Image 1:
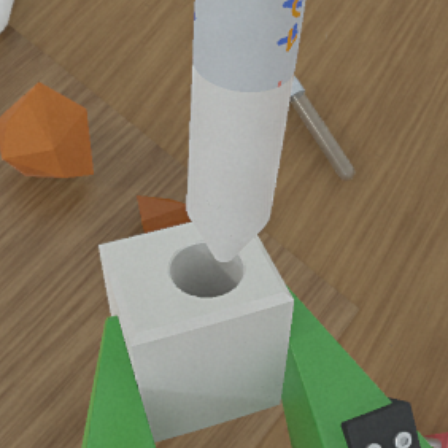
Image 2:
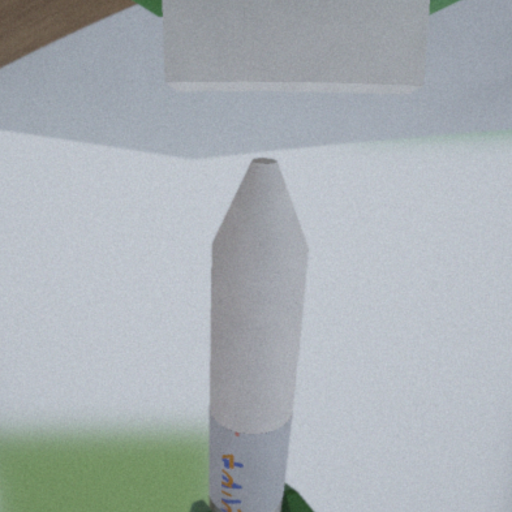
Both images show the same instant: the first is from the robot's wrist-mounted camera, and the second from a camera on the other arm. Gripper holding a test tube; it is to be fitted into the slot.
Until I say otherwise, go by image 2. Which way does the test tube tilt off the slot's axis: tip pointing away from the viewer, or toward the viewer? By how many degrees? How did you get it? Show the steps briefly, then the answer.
Tip at [264, 160]
50 mm back along its center line: [250, 415]
If it were straight, that would be at [259, 399]
The difference has a component of 16.8 px toward the viewer
At about 3.49 px/mm, that's 16.8 / 3.49 = 4.8 mm
Its rear end leans asin(4.8 / 50) = 6° that way, so its tip points away from the viewer
Final answer: 6° away

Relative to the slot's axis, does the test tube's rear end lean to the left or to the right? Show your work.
Tip at [264, 160]
50 mm back along its center line: [250, 415]
If it were straight, that would be at [259, 399]
The difference has a component of 8.3 px to the left
At about 5.09 px/mm, that's 8.3 / 5.09 = 1.6 mm
Its rear end leans asin(1.6 / 50) = 2° that way, so its tip points to the right
Final answer: left

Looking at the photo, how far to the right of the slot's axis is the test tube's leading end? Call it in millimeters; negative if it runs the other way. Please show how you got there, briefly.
Tip at [264, 160], slot at [269, 75]
Gap along the axis ≈ 12.0 mm
Pushed straight in, it lands at [265, 85]
Its miss has a component of 4.1 px to the left
Scale that way ≈ 6.4 px/mm
Offset = 4.1 / 6.4 = 0.6 mm
Final answer: -0.6

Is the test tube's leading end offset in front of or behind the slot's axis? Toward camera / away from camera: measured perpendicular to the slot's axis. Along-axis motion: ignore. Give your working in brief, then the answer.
Image 2: tip at [264, 160], slot at [269, 75]
Image 1: tip at [223, 254], slot at [206, 267]
Let g be the gap along the axis, d the offset away from image 2's camera, and s the offset to the right in image 2
s ≈ -0.6 mm
In image 2 it looks 13.3 mm out along the axis: 0.98 g - 0.18 d = 13.3
In image 1 it looks 2.6 mm out along the axis: 0.67 g + 0.69 d - 0.26 s = 2.6
Solving: g = 12.1 mm, d = -8.2 mm
Final answer: in front

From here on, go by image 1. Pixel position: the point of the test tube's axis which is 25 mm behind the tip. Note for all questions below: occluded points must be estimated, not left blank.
[233, 166]

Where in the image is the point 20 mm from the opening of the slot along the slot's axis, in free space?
[205, 202]

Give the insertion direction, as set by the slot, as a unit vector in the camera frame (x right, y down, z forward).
[0.04, 0.76, 0.65]

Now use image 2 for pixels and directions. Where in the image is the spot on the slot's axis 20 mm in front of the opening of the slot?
[268, 188]

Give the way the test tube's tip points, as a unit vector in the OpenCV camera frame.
[0.04, -0.94, -0.33]

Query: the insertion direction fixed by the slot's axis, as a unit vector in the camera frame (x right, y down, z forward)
[0.00, -0.91, -0.42]

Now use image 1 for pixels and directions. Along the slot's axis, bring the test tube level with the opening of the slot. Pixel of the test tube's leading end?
[223, 292]
